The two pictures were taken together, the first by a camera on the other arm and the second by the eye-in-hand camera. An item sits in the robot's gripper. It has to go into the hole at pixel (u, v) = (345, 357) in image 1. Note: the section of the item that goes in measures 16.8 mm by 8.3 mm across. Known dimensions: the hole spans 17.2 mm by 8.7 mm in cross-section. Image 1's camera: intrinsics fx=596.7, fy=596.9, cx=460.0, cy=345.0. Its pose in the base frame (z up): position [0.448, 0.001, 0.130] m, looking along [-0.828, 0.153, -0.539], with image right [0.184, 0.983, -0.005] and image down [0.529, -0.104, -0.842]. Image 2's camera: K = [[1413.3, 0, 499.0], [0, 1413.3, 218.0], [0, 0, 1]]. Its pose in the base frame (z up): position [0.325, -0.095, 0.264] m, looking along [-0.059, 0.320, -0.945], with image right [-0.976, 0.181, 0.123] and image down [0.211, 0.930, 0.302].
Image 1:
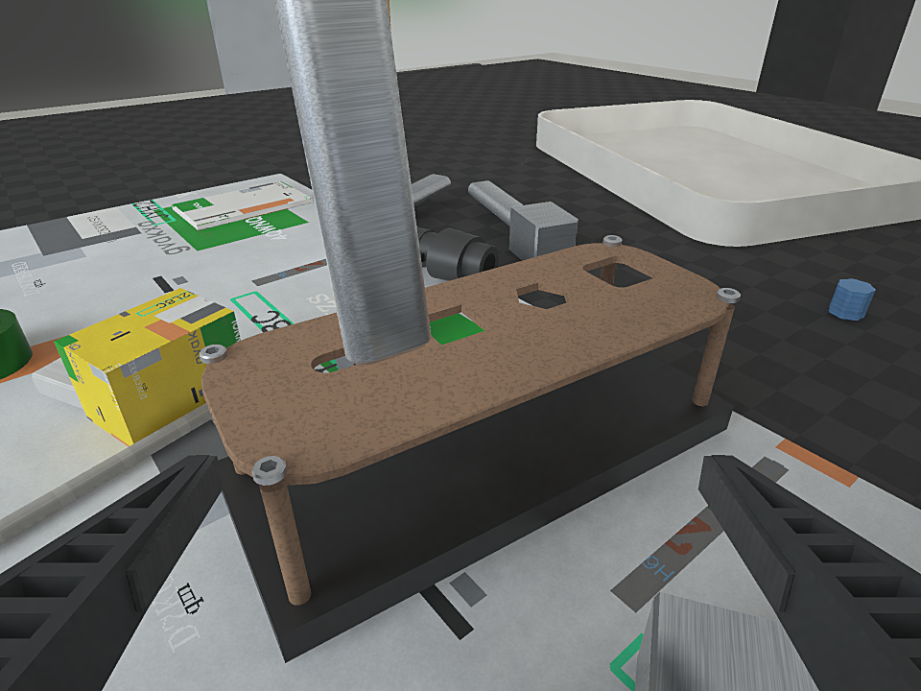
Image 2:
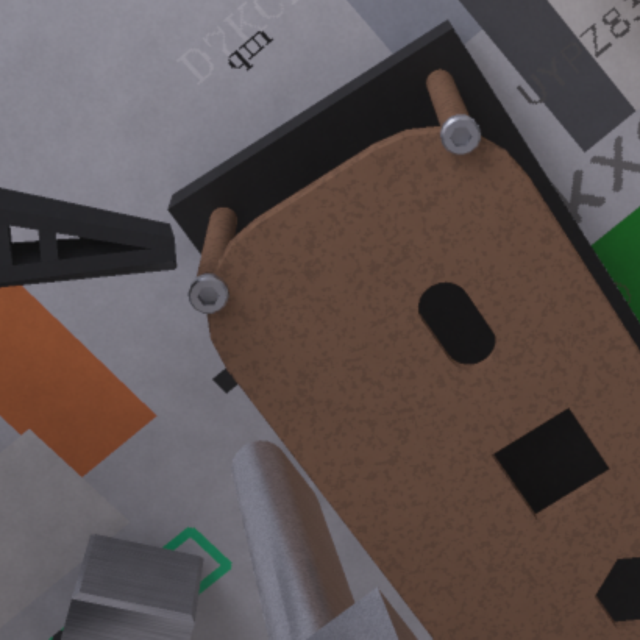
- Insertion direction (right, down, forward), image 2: [-0.12, -0.30, 0.95]

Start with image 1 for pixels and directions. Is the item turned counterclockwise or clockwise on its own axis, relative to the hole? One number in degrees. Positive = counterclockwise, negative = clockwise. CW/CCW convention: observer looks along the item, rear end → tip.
0
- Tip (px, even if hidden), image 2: [274, 484]
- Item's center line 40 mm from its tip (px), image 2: [310, 606]

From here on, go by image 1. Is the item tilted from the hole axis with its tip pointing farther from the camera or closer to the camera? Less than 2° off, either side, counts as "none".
Closer
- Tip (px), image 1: [390, 350]

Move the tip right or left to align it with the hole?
Left

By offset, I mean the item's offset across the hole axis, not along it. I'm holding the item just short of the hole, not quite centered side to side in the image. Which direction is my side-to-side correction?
Leftward.
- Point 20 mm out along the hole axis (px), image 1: [335, 285]
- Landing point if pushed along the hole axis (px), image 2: [278, 422]
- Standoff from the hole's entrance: 21.6 mm
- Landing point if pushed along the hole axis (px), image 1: [397, 438]

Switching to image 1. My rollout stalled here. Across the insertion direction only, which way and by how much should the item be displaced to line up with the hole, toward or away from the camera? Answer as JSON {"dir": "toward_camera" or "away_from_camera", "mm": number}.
{"dir": "away_from_camera", "mm": 32.6}

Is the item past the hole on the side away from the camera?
No

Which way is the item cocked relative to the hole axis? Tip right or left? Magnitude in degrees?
Right, 4°

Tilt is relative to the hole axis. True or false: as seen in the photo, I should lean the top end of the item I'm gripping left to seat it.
False
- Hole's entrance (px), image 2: [458, 326]

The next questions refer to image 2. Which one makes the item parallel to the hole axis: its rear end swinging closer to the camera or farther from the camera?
Farther

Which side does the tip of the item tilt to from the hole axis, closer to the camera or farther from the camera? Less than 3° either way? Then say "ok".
Farther
